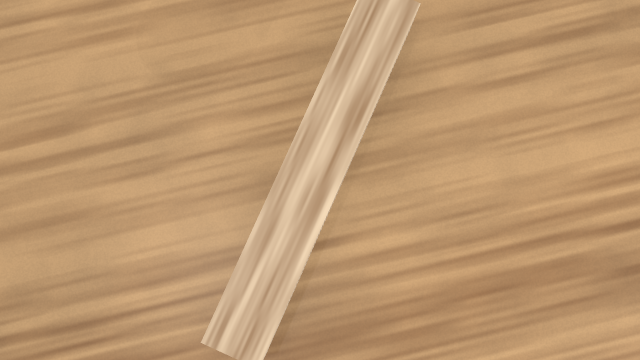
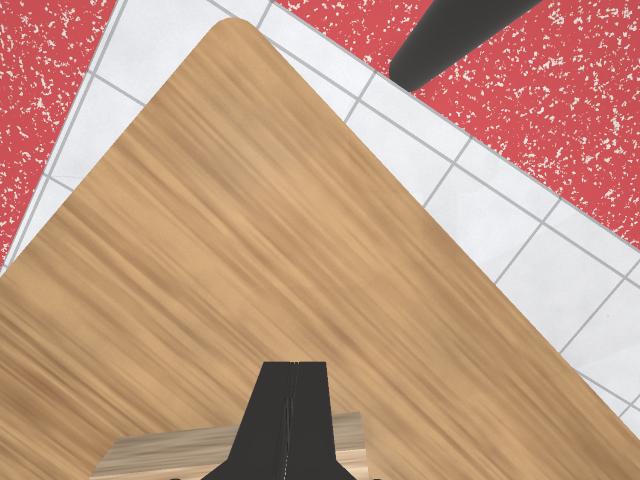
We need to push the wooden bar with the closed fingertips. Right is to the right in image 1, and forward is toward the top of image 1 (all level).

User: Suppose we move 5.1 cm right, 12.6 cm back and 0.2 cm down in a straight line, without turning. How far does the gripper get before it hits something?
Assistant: All the way
